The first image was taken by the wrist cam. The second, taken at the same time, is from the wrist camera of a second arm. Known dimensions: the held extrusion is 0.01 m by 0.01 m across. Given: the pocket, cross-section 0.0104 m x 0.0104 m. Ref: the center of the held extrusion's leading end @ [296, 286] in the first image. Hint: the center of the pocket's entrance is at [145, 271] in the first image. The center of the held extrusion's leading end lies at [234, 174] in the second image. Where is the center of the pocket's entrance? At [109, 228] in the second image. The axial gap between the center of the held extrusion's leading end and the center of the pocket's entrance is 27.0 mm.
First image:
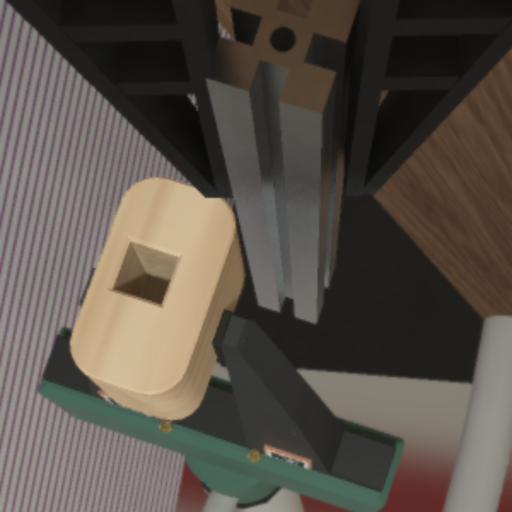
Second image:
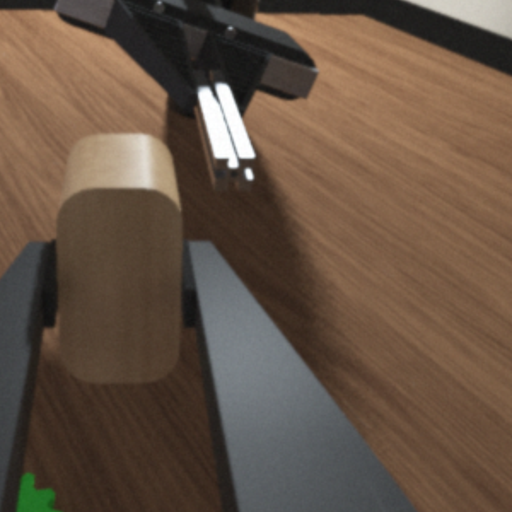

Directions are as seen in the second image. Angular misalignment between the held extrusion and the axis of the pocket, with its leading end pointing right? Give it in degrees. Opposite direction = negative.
-1

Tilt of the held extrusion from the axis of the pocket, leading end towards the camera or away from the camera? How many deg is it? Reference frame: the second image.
away, 3 degrees

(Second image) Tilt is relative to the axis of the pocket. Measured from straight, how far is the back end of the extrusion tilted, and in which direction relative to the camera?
3°, toward the camera

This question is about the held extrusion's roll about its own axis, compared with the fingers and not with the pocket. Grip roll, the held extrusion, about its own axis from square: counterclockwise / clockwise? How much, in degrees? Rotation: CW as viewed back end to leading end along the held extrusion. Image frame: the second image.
clockwise, 19 degrees

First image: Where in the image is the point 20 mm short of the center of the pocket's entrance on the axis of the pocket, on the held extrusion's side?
[124, 231]

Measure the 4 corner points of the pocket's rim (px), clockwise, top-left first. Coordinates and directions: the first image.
[129, 239], [178, 255], [161, 303], [111, 287]

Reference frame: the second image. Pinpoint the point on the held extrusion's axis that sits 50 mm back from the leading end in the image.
[213, 105]

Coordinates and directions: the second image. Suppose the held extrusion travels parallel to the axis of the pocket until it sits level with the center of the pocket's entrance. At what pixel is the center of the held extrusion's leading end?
[250, 220]

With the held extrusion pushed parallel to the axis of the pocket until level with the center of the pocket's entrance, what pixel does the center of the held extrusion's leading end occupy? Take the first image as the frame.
[297, 331]
